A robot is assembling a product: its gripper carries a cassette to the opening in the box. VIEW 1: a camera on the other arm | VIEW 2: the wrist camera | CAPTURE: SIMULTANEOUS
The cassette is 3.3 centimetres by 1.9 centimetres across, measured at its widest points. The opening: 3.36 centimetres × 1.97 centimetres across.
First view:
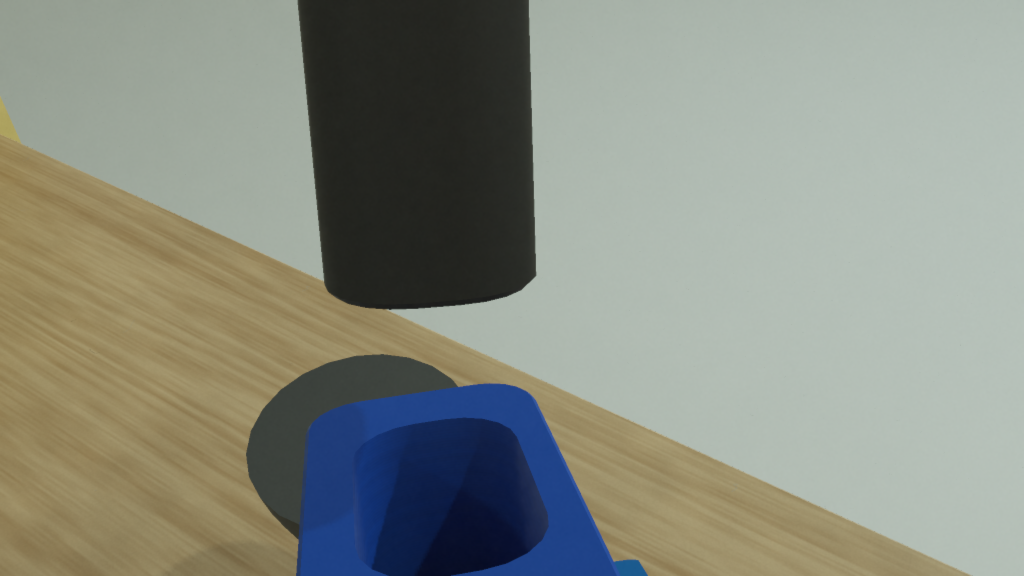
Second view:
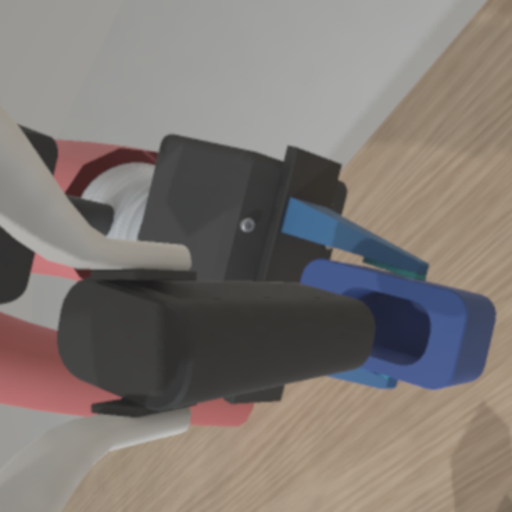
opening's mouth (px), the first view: (443, 486)
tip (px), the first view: (424, 258)
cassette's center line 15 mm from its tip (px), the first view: (415, 104)
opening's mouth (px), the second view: (379, 325)
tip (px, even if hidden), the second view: (321, 325)
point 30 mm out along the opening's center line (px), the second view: (322, 325)
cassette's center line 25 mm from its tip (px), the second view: (257, 331)
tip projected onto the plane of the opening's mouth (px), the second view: (371, 326)
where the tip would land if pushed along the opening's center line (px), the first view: (452, 497)
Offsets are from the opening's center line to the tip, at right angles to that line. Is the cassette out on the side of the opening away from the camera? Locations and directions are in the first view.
No
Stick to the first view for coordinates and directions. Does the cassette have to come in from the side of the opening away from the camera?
No
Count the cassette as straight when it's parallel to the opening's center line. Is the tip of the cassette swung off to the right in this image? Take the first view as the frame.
No.
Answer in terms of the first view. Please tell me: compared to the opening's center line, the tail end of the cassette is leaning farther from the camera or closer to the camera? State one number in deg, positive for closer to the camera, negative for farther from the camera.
-1
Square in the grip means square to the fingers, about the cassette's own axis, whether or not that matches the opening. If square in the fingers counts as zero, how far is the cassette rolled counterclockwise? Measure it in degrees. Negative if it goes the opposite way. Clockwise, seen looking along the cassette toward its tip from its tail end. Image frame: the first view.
-14
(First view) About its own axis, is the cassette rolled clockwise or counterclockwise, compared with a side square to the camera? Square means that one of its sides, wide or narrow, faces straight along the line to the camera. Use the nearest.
counterclockwise
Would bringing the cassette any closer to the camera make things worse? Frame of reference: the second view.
No
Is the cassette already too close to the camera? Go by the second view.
No
